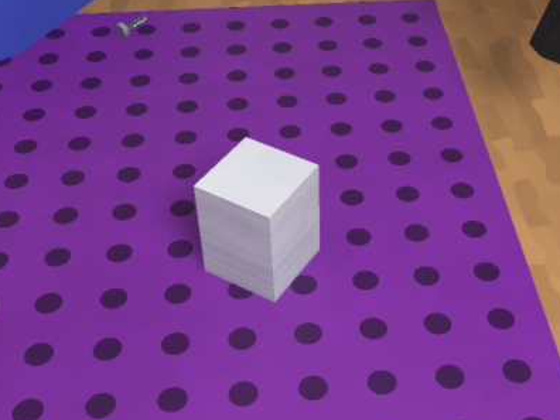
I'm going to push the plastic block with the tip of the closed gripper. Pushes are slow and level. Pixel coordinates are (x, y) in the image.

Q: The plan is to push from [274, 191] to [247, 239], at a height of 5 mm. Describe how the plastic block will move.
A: It slides, and turns counterclockwise by about 35° (seen from above).

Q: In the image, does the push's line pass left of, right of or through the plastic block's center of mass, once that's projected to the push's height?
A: Left of it

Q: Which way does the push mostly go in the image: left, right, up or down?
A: down
